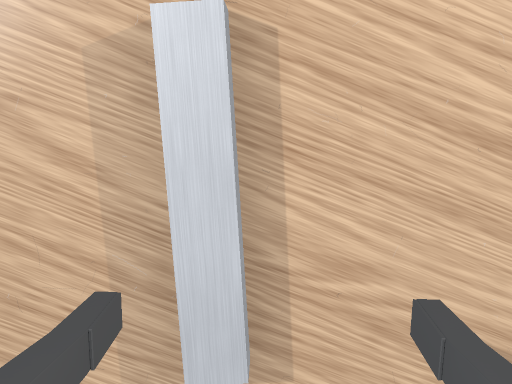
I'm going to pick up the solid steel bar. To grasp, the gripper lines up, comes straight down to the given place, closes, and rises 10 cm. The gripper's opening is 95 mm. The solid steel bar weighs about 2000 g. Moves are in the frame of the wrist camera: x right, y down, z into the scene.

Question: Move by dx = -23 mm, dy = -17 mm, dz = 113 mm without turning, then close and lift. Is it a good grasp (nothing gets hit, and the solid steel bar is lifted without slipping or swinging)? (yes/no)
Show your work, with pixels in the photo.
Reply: Open fingertips: (138, 229) and (305, 233)
Their height above the table: 32 mm
Way in: clear.
Between the pads: nothing. They close 3 mm short of it.
Answer: no

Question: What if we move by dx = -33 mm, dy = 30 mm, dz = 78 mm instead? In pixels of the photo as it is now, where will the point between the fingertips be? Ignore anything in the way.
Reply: (194, 332)

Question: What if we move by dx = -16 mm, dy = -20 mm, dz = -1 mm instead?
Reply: (217, 254)

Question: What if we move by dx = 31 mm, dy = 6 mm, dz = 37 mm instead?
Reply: (339, 305)

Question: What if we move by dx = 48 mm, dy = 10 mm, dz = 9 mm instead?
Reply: (402, 336)
